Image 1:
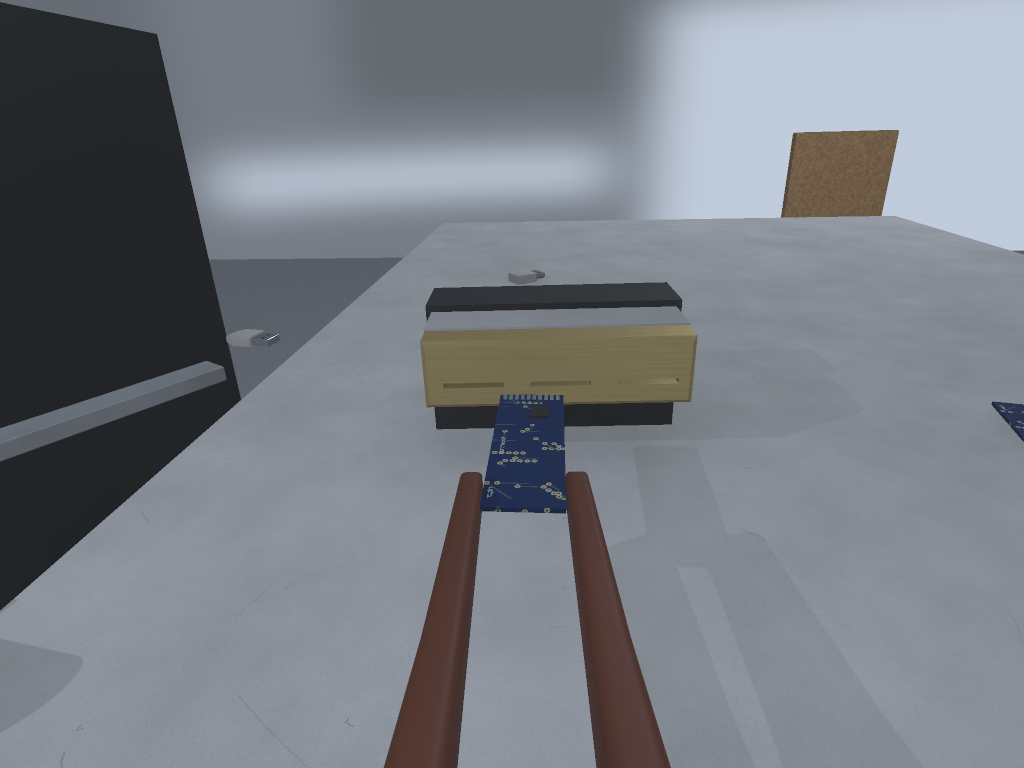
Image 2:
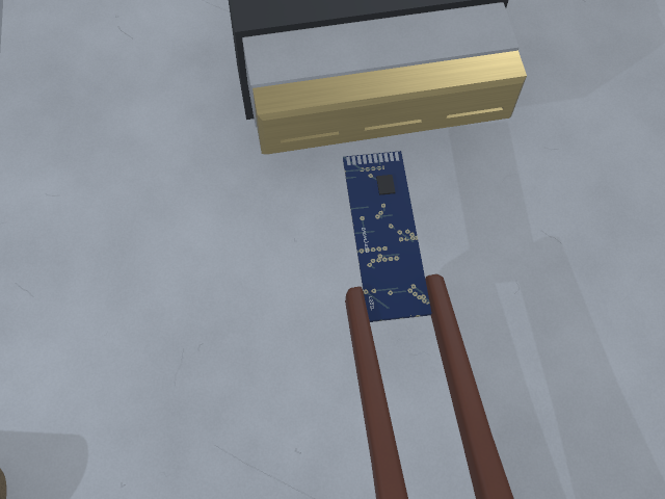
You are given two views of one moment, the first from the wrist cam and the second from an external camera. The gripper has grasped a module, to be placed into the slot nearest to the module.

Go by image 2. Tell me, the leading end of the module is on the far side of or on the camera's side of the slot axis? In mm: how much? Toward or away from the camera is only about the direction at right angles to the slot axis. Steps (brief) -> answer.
Image 2: tip at [371, 154], slot at [393, 124]
Image 1: tip at [532, 396], slot at [560, 383]
Let g be the gap along the axis, d the offset away from image 2's camera, and s the offset to the right in image 2
s ≈ -10.4 mm
In image 2 it looks 8.4 mm out along the axis: 0.85 g + 0.52 d + 0.01 s = 8.4
In image 1 it looks 2.9 mm out along the axis: 0.41 g + 0.91 d - 0.06 s = 2.9
Solving: g = 11.7 mm, d = -2.8 mm
So: 2.8 mm to the camera's side
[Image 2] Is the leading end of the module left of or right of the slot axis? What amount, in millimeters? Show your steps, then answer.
Tip at [371, 154], slot at [393, 124]
Gap along the axis ≈ 11.6 mm
Pushed straight in, it lands at [365, 128]
Its miss has a component of 27.7 px left
Scale that way ≈ 2.68 px/mm
Offset = 27.7 / 2.68 = 10.3 mm
So: 10.3 mm left
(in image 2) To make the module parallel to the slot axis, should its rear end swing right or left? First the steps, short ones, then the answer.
Tip at [371, 154]
50 mm back along its center line: [393, 280]
If it were straight, that would be at [401, 277]
The difference has a component of 8.5 px left
At about 2.91 px/mm, that's 8.5 / 2.91 = 2.9 mm
Its rear end leans asin(2.9 / 50) = 3° that way, so its tip points right
So: Right
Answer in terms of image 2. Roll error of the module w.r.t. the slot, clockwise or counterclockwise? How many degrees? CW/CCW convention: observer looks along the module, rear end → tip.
1 degree clockwise
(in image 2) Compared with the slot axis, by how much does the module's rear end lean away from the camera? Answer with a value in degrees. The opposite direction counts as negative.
1
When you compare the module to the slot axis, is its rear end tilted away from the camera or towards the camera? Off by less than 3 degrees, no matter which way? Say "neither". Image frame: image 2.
neither
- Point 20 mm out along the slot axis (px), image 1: [564, 407]
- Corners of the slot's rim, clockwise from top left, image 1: [530, 381], [591, 380], [591, 385], [530, 386]
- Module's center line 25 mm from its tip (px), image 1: [529, 432]
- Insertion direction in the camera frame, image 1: [0.01, -0.40, 0.92]
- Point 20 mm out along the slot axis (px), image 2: [405, 170]
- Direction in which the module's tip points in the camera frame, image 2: [-0.13, -0.91, 0.39]
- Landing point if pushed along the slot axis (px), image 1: [531, 383]
